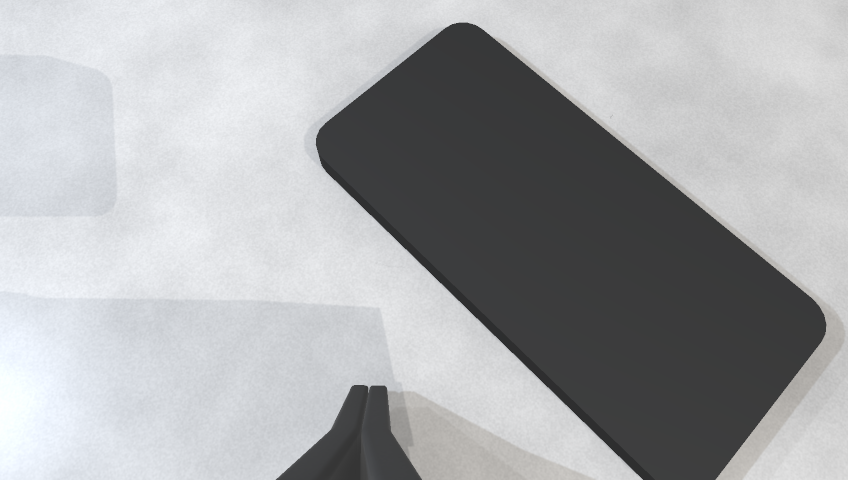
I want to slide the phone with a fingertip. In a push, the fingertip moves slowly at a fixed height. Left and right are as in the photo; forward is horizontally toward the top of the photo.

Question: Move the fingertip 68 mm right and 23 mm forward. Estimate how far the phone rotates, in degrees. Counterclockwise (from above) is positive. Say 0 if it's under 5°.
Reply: 21

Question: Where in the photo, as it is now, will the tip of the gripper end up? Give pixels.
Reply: (607, 337)

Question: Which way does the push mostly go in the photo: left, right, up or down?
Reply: right

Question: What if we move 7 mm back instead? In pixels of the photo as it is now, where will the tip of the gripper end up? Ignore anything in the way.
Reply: (367, 443)

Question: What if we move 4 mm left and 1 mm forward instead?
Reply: (355, 414)

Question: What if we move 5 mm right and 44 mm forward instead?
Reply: (390, 266)
